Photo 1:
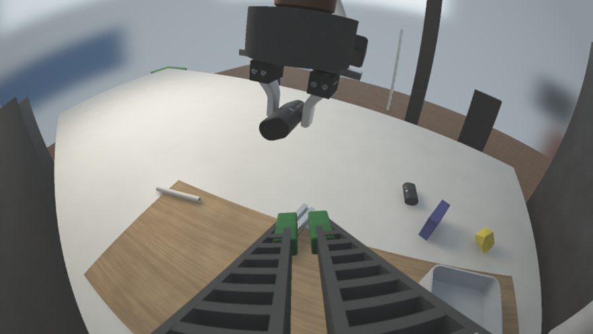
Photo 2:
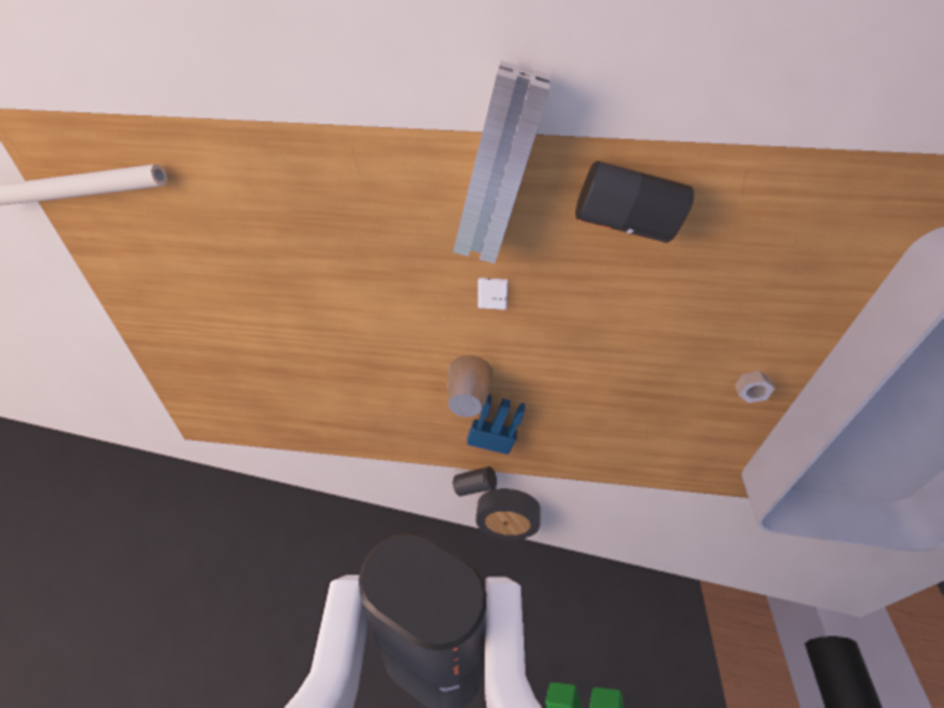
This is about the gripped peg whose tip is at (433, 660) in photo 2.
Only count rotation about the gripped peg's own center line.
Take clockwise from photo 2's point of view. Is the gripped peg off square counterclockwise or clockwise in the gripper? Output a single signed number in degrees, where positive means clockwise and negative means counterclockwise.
31
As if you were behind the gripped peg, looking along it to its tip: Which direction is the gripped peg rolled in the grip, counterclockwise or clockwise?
Clockwise
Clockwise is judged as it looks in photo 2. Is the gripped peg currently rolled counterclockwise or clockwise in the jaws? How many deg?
31° clockwise
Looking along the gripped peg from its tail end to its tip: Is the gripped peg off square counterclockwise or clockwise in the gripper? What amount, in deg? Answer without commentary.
31° clockwise
